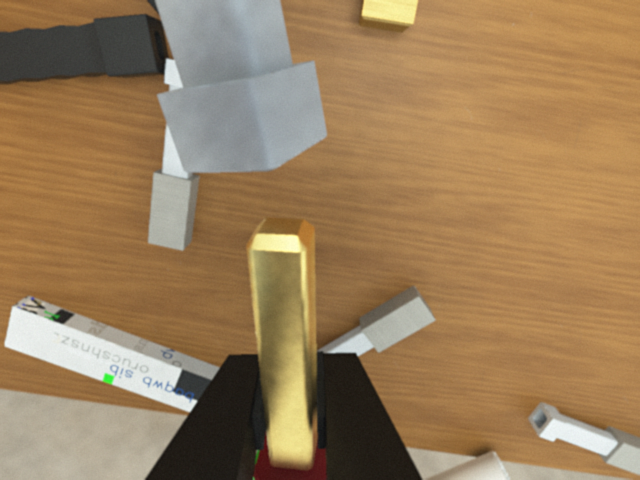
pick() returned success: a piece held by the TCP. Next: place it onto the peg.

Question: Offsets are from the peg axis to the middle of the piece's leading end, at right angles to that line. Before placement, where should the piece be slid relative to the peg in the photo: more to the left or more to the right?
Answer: It should be slid more to the right.
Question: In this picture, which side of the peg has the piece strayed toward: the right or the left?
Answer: It has strayed toward the left.
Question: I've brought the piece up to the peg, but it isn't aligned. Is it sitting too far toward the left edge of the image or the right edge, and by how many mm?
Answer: The left edge, 2.6 mm
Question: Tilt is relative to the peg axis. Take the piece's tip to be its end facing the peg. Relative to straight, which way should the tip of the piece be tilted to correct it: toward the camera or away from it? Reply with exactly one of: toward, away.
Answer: away
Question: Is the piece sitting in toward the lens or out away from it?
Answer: out
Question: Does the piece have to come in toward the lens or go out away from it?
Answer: in
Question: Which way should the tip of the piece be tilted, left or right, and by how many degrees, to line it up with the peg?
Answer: Left, 9.9 degrees
